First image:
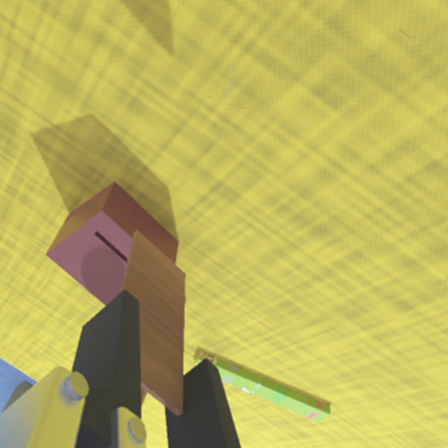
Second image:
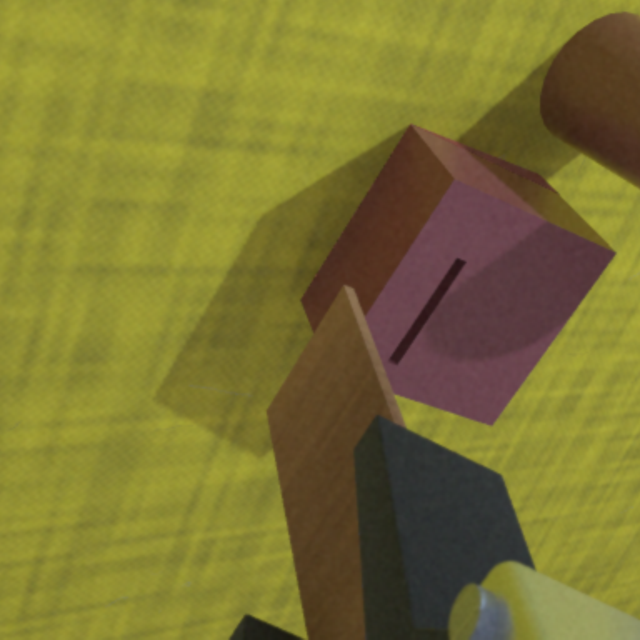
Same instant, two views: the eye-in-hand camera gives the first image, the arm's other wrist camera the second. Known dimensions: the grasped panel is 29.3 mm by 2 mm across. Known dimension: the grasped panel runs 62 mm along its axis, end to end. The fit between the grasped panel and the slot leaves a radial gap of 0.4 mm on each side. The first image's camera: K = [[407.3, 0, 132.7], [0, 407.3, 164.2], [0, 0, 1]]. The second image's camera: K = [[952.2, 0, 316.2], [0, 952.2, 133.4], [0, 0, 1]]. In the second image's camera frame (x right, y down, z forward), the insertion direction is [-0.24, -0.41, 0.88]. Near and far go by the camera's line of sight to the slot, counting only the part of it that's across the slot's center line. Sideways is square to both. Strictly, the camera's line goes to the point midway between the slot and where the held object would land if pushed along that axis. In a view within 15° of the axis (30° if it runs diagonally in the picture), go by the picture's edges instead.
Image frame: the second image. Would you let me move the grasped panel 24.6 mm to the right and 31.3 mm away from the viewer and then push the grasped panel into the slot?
No. Tilt the grasped panel's back end 3 degrees to the right and 4 degrees away from the viewer, pivoting on its tip. Then make that move, and guide it straight in.
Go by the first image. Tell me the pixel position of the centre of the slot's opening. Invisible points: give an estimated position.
(115, 250)
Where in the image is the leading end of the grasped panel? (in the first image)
(160, 253)
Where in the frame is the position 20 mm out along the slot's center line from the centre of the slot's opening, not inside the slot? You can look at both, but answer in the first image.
(106, 276)
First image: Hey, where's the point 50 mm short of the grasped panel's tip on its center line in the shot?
(148, 351)
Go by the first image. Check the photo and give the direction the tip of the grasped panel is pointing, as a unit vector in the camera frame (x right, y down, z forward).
[0.13, -0.42, 0.90]
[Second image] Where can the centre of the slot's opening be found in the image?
(426, 312)
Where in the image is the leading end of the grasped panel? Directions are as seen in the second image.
(308, 350)
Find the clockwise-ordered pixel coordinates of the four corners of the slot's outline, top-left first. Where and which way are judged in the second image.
(456, 257), (467, 261), (397, 365), (387, 362)
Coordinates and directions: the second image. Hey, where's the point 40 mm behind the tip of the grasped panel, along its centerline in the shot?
(352, 513)
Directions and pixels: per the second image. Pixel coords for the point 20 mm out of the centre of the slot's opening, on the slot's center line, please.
(458, 368)
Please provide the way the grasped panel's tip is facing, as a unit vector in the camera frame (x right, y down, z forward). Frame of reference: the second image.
[-0.16, -0.38, 0.91]
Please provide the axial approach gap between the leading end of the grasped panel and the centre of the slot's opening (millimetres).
31.2 mm
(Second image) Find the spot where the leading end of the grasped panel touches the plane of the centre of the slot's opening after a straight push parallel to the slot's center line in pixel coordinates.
(274, 259)
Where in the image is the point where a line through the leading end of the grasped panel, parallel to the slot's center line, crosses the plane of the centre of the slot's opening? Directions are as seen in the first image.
(168, 211)
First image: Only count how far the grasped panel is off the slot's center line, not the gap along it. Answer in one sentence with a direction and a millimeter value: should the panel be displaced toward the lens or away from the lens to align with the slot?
It should be displaced 34.2 mm away from the lens.
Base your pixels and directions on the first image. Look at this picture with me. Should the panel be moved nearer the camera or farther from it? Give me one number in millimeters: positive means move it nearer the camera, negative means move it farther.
-34.2 mm
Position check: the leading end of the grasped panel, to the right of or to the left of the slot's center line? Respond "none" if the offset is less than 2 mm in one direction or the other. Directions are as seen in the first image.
Right
